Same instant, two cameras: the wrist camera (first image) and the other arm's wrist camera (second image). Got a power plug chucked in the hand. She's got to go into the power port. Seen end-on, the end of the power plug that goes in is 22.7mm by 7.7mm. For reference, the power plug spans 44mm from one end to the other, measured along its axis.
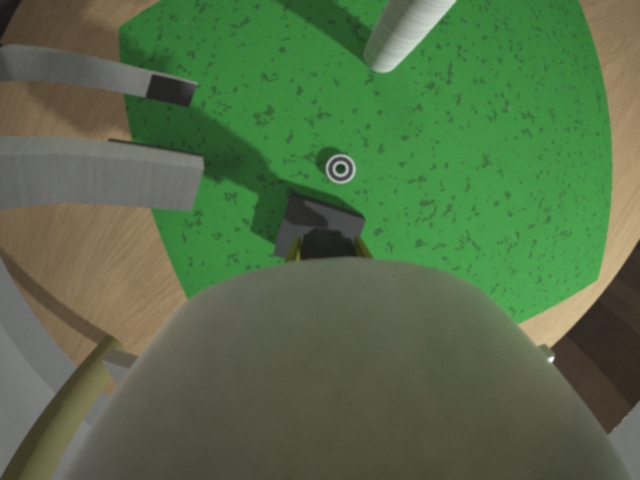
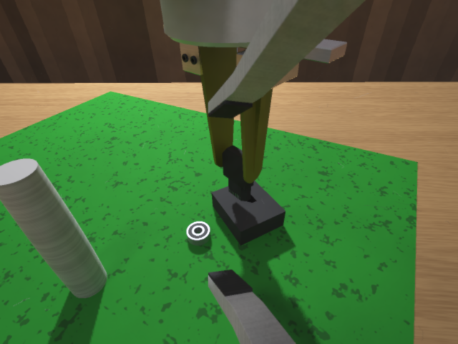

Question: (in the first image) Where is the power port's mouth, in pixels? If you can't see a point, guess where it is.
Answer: (326, 246)
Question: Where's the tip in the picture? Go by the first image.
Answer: (326, 234)
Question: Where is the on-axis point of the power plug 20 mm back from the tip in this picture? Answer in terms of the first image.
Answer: (327, 246)
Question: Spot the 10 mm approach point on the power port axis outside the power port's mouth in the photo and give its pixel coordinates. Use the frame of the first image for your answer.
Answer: (327, 252)
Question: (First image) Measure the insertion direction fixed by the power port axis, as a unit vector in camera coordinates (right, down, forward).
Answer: [0.00, -0.32, 0.95]
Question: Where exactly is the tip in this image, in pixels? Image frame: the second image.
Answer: (238, 194)
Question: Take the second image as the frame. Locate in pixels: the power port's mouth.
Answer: (246, 194)
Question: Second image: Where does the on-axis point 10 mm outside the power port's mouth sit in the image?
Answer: (246, 186)
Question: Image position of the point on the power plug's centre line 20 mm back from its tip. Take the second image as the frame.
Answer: (238, 176)
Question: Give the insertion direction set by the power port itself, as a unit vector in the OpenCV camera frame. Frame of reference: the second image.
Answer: [0.04, 0.78, 0.63]
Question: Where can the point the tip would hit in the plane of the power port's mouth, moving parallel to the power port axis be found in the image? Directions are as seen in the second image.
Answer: (238, 201)
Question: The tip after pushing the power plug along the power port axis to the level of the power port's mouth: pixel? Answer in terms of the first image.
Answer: (326, 230)
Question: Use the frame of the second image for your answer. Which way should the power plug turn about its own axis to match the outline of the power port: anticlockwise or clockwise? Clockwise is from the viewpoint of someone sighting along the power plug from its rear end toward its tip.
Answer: clockwise
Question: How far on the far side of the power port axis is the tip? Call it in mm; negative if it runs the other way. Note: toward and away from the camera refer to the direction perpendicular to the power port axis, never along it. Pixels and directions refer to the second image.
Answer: -9.1
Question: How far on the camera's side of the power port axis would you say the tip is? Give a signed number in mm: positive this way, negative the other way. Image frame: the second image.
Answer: 9.1
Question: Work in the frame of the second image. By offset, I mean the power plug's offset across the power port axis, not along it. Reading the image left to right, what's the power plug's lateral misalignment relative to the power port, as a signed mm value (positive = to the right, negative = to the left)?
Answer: -7.1 mm
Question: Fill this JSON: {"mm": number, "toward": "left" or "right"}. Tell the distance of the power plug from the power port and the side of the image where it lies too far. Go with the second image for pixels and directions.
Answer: {"mm": 7.1, "toward": "left"}
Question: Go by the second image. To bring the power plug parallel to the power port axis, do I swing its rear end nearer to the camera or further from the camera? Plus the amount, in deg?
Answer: 0°
